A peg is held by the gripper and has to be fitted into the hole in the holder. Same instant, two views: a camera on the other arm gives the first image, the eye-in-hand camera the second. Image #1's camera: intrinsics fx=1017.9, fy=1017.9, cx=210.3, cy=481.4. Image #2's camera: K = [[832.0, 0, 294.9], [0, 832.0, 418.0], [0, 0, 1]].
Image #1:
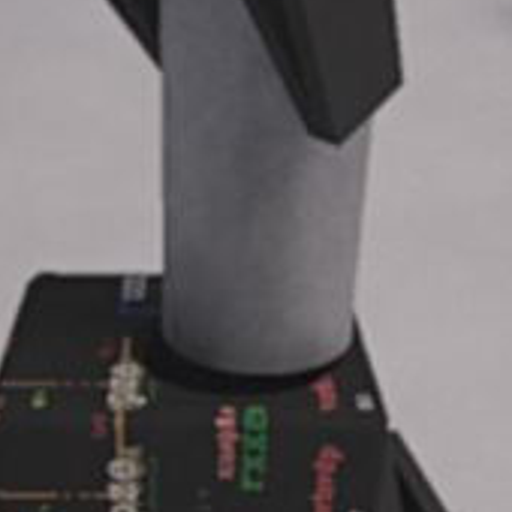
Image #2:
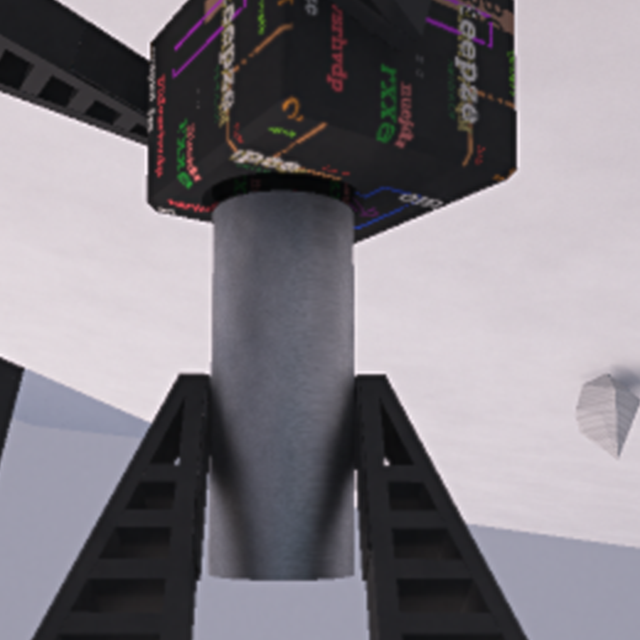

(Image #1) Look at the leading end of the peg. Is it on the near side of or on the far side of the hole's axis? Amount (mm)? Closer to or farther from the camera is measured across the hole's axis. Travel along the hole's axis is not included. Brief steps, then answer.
Image #1: tip at [256, 330], hole at [235, 344]
Image #2: tip at [283, 216], hole at [283, 203]
Let g be the gap along the axis, d the offset away from image #1's camera, and s the offset to the right in image #1
s ≈ 2.7 mm
In image #1 it looks 2.0 mm out along the axis: 0.9 g + 0.44 d = 2.0
In image #2 it looks 0.0 mm across the axis (right is positive): 0.81 d - 0.58 s = 0.0
Solving: g = 1.3 mm, d = 1.9 mm
So: Far side, 1.9 mm
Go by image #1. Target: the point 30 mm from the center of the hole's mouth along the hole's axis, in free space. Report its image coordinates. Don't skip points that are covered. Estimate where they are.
[243, 106]
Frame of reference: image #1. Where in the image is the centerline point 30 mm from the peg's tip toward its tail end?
[267, 92]
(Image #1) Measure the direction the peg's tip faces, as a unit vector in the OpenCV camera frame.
[-0.02, 0.83, 0.56]
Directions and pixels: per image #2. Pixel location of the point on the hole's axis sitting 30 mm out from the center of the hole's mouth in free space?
[282, 376]
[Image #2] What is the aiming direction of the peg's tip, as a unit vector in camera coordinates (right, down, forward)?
[0.00, -1.00, 0.10]
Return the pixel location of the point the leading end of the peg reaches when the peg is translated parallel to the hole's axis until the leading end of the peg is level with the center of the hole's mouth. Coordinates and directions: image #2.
[283, 210]
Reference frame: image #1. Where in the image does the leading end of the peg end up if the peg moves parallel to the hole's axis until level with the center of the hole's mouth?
[256, 338]
